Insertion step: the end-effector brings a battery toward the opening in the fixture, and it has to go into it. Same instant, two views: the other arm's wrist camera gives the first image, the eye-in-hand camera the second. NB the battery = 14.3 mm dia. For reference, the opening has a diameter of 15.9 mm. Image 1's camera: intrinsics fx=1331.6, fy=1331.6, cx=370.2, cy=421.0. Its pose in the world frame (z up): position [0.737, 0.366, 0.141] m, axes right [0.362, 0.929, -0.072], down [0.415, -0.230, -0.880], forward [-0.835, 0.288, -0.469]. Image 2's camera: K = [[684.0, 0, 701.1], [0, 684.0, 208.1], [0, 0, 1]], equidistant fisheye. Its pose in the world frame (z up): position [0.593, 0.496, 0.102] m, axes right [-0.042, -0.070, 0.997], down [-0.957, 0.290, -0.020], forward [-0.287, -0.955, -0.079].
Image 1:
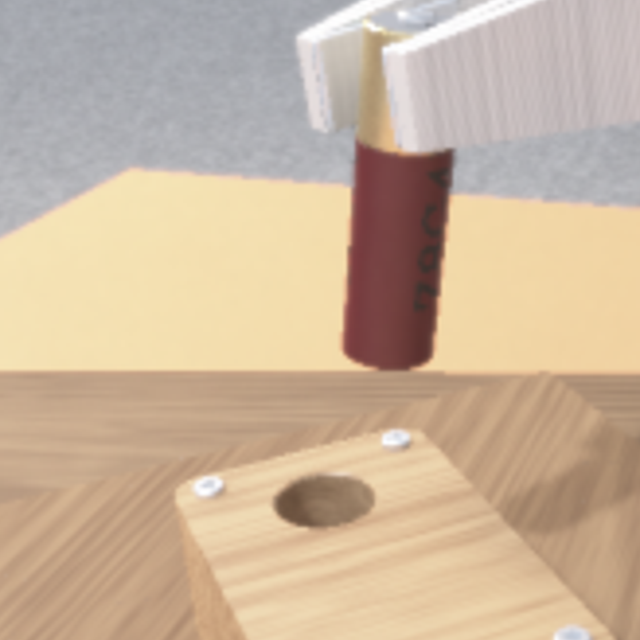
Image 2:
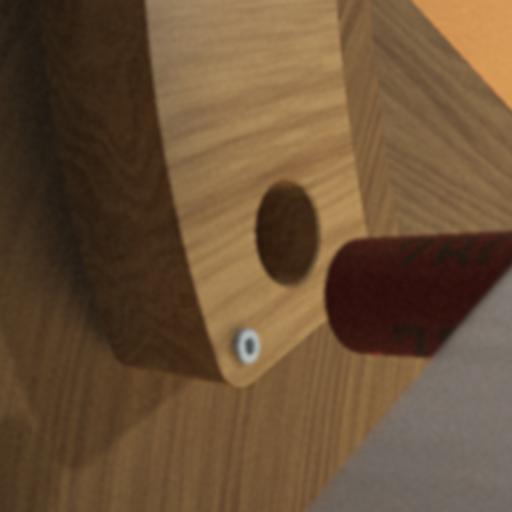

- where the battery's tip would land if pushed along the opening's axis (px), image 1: (396, 467)
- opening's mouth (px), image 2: (290, 232)
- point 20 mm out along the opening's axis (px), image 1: (313, 384)
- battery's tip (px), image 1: (387, 351)
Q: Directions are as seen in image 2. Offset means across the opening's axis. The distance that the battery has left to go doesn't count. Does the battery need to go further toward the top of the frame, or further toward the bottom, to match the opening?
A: Further toward the top
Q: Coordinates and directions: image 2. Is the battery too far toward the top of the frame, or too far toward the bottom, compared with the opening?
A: Too far toward the bottom
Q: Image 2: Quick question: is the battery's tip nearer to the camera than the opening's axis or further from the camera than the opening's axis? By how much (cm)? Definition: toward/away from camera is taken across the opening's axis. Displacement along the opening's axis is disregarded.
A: nearer, 1.12 cm
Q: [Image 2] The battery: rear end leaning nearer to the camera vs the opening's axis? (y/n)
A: yes
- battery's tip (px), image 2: (360, 295)
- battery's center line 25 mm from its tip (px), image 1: (401, 197)
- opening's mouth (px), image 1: (325, 498)
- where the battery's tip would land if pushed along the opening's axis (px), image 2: (241, 290)
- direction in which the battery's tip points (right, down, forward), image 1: [-0.07, 0.87, 0.49]
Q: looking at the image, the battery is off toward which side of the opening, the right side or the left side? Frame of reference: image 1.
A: the right side
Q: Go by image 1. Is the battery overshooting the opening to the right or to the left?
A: right
